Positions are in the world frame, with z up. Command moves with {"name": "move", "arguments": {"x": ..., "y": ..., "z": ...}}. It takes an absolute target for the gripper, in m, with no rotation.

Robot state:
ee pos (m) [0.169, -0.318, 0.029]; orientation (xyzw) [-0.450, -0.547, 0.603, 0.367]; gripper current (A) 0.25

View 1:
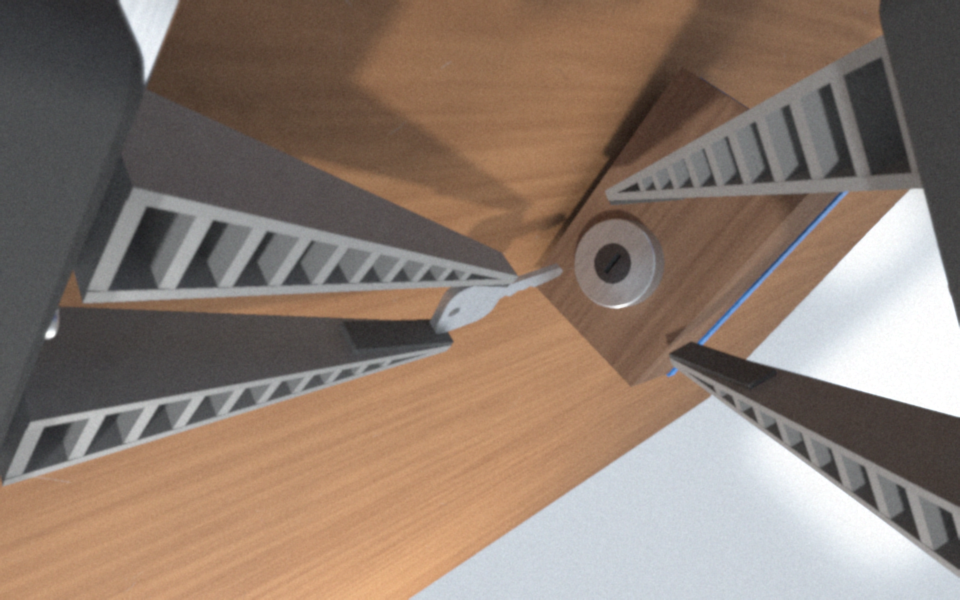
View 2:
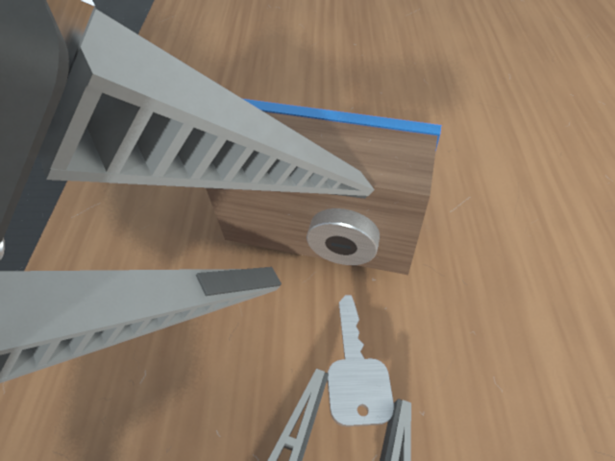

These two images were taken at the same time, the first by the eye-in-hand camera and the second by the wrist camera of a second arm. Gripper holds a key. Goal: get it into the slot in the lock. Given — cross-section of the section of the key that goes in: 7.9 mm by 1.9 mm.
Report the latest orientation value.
[-0.450, -0.547, 0.603, 0.367]
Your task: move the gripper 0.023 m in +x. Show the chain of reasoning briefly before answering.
Now at [0.169, -0.318, 0.029]
Move by [0.023, 0.000, 0.000]
x: 0.169 + 0.023 = 0.192
y: -0.318 + 0.000 = -0.318
z: 0.029 + 0.000 = 0.029
Answer: {"name": "move", "arguments": {"x": 0.192, "y": -0.318, "z": 0.029}}
